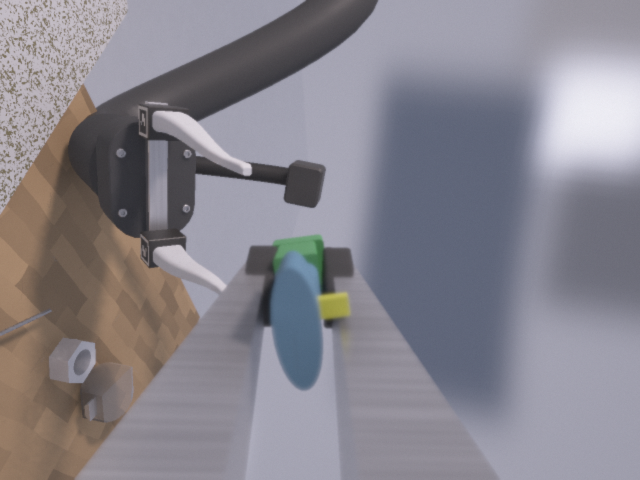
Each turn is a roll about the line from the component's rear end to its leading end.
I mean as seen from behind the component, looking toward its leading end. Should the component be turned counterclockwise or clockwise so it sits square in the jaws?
Clockwise
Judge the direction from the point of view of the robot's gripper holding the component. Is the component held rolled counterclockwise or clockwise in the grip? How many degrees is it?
Counterclockwise, 9°
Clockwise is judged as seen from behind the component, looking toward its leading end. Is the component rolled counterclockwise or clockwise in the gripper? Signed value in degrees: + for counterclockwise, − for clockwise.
9
